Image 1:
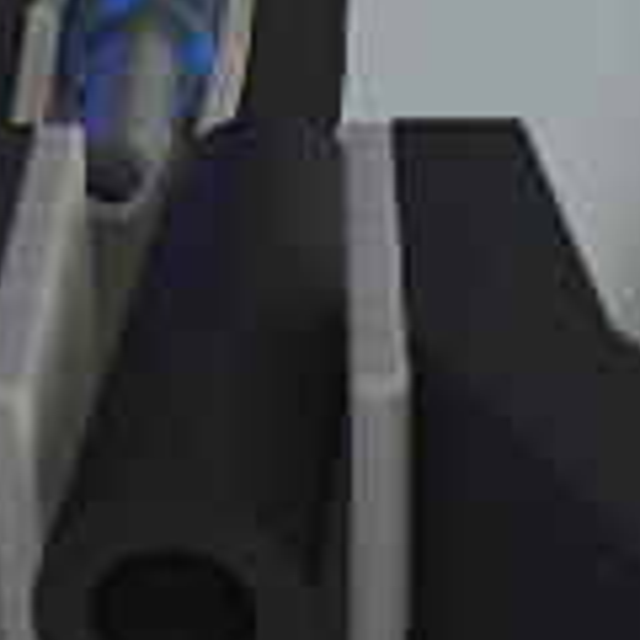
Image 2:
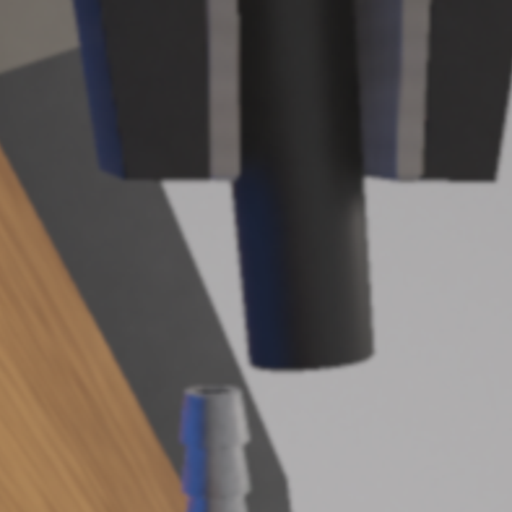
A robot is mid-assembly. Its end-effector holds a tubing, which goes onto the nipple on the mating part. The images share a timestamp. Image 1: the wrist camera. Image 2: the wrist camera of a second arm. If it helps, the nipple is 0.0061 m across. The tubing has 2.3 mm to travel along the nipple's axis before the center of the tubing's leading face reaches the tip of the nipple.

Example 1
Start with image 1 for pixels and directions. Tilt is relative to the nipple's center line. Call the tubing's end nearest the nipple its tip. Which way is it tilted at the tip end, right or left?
right

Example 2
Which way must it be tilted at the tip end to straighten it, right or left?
left

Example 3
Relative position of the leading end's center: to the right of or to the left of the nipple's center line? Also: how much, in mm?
9 mm right

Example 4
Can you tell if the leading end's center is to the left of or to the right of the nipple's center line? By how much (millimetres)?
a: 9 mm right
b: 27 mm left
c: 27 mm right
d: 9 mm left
a
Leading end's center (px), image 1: (270, 205)
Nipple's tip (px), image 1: (111, 179)
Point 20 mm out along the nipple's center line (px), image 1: (77, 359)
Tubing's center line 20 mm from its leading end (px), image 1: (228, 386)
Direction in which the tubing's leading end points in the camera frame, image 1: [0.03, -0.41, 0.91]
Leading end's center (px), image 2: (311, 361)
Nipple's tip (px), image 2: (212, 390)
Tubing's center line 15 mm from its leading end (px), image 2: (297, 174)
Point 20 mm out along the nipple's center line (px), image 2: (205, 137)
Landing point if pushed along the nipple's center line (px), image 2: (311, 388)
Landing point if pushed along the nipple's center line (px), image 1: (271, 187)

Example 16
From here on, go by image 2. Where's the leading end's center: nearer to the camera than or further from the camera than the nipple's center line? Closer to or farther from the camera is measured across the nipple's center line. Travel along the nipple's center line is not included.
Further

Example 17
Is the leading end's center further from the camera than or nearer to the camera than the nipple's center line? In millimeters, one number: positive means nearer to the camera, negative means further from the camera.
-1
